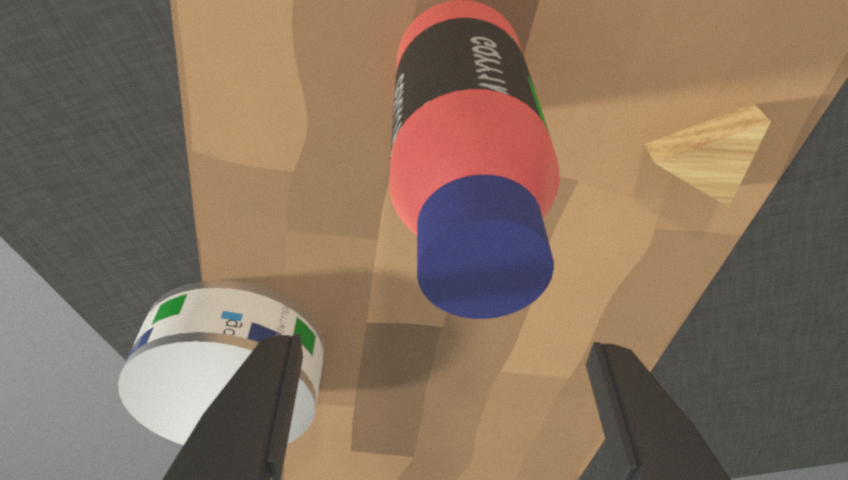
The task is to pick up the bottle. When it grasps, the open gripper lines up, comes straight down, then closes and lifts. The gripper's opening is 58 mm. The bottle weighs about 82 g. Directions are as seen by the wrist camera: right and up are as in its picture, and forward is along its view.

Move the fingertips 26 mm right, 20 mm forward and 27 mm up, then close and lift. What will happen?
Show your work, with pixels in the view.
Open fingertips: [430, 214] and [675, 222]
Their height above the table: 80 mm
Way in: a finger hits the bottle at [432, 265].
Answer: A finger hits the bottle on the way in.

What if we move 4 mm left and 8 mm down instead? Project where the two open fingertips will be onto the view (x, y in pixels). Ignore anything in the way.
[283, 383] and [570, 390]

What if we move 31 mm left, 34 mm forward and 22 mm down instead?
[208, 406] and [434, 411]

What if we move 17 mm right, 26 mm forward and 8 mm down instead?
[393, 358] and [627, 364]

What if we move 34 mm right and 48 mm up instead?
[470, 103] and [754, 115]
